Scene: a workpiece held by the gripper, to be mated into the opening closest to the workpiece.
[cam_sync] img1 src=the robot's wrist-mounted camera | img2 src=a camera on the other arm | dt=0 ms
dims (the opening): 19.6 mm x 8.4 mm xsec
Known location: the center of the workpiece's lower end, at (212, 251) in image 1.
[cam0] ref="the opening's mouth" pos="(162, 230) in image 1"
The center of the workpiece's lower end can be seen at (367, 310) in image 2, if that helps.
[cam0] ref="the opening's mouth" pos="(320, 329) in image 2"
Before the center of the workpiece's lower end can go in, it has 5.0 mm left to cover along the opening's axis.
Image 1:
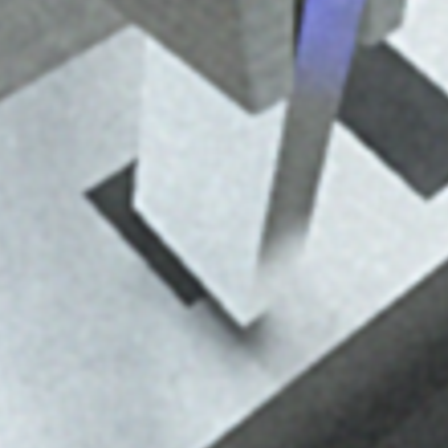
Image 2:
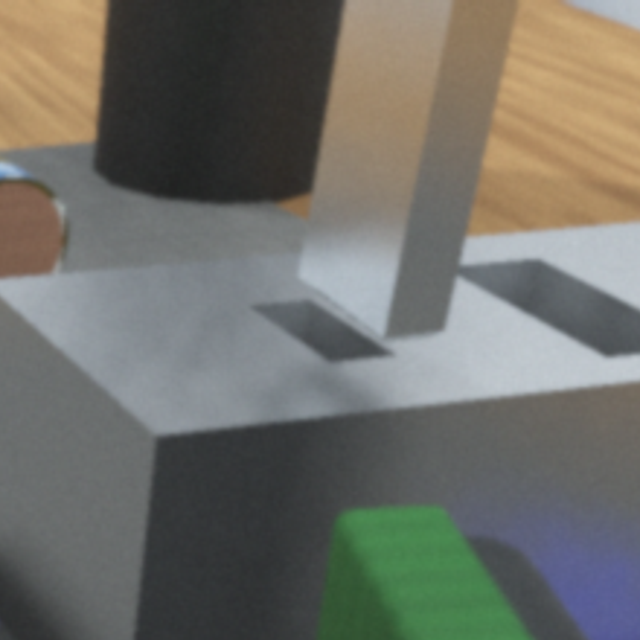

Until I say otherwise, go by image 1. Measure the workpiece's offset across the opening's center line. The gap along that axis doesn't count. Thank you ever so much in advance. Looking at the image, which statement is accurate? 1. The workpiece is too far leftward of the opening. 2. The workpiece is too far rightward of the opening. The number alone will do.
2
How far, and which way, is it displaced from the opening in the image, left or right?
5.9 mm right
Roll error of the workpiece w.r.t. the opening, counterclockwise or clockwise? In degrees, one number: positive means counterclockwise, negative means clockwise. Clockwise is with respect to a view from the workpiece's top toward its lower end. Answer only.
0.0
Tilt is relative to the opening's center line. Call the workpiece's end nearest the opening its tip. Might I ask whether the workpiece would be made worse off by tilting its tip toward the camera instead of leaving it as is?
No
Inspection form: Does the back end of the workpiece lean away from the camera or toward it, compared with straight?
The back end leans 2.2° toward the camera.
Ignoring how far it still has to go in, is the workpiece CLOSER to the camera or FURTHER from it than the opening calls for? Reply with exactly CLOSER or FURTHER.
CLOSER
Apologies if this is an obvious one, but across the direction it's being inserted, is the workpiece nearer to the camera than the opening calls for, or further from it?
nearer
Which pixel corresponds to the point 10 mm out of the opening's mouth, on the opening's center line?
(164, 179)
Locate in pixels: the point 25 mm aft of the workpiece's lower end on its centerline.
(233, 119)
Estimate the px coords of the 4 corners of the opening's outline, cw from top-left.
(80, 193), (138, 157), (245, 267), (187, 309)
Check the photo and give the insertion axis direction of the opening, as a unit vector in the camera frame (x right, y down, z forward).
[-0.08, 0.69, 0.72]
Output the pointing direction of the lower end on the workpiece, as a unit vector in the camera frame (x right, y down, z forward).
[-0.11, 0.66, 0.74]
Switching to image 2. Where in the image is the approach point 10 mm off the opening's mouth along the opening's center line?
(333, 245)
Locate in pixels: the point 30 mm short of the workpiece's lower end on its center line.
(422, 32)
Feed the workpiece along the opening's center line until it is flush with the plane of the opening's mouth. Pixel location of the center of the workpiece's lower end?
(360, 353)
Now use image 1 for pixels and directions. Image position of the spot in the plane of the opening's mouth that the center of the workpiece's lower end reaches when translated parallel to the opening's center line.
(210, 275)
